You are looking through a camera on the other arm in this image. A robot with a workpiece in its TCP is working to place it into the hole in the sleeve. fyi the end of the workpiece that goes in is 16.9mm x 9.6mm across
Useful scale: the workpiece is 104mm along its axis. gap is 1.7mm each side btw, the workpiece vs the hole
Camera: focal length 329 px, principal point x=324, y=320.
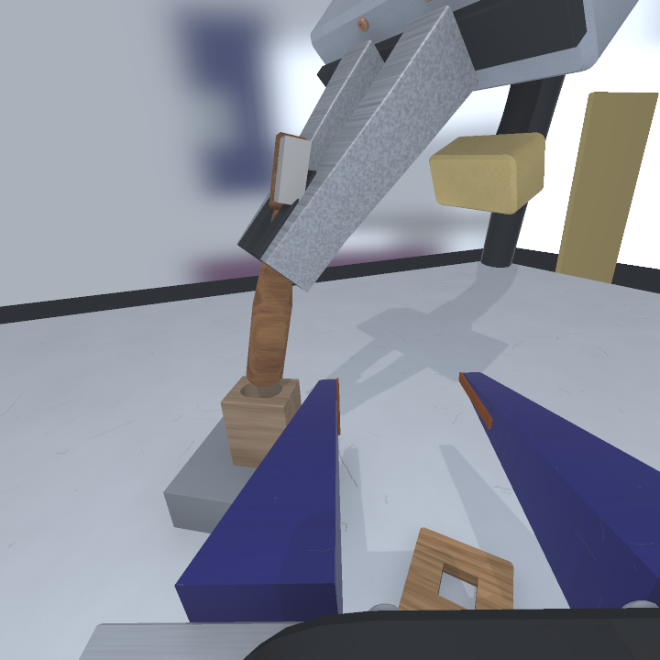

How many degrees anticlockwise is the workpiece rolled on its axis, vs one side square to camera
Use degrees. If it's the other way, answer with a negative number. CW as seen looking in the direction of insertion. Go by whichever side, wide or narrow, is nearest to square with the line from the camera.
+12

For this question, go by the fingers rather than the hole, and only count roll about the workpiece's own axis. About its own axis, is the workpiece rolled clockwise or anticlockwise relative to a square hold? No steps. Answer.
Clockwise

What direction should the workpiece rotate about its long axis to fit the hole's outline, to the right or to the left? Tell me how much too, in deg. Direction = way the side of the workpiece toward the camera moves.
Left, 30°

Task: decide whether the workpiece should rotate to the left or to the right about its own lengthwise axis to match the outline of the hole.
Left

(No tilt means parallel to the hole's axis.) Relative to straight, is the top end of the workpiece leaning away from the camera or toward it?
It leans 3 degrees toward the camera.

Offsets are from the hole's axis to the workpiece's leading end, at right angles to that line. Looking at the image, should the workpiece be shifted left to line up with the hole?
Yes

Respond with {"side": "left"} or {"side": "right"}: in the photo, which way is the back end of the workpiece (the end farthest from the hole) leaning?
{"side": "right"}

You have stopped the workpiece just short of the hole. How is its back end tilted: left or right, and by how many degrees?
Right, 13°

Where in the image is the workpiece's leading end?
x=263, y=383

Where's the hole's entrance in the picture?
x=261, y=389

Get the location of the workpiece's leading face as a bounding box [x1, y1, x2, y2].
[252, 379, 274, 386]

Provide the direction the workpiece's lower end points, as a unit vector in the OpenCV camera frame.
[-0.16, 0.92, 0.35]

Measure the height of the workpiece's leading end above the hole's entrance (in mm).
3.7 mm

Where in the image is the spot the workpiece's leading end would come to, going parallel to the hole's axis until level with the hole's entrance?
x=264, y=390

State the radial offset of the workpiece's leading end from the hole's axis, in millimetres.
1.8 mm
